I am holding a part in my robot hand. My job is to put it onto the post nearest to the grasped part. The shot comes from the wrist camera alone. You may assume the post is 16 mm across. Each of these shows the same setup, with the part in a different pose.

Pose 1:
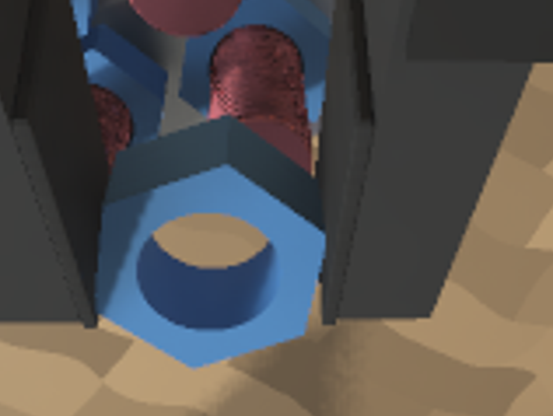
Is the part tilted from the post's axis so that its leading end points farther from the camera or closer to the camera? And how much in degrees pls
0 degrees

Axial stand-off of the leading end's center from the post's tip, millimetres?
13.0 mm

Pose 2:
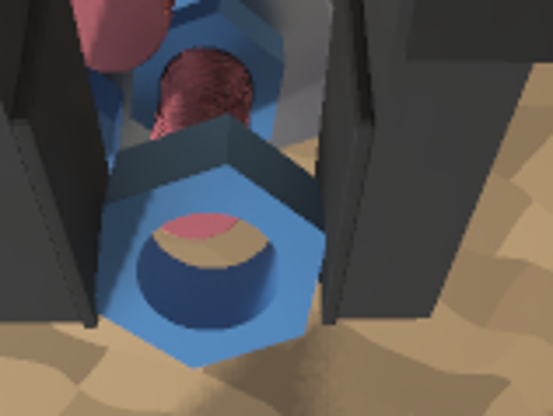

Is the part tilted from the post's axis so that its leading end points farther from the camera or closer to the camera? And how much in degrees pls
farther, 1 degree

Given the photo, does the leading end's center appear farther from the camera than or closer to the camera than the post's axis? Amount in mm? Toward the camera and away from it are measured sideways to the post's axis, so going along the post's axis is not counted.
closer, 5.1 mm

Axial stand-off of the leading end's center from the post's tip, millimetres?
12.3 mm

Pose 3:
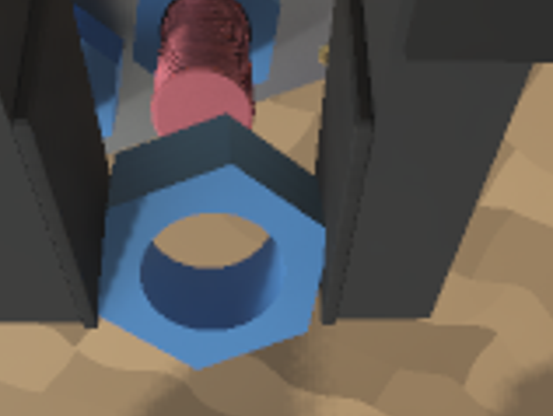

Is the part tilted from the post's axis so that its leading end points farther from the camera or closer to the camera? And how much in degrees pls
0 degrees

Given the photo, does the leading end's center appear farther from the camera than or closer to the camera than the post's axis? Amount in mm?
farther, 2.5 mm

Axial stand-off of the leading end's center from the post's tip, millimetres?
24.6 mm

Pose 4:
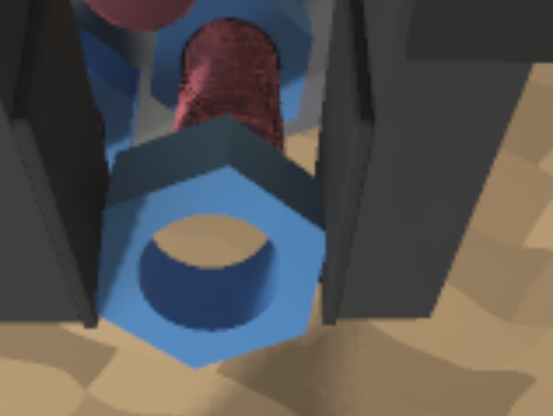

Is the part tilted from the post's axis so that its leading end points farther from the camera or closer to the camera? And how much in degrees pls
closer, 1 degree

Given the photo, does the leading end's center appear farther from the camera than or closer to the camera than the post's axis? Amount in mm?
farther, 3.3 mm

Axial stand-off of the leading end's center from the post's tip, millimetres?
6.6 mm
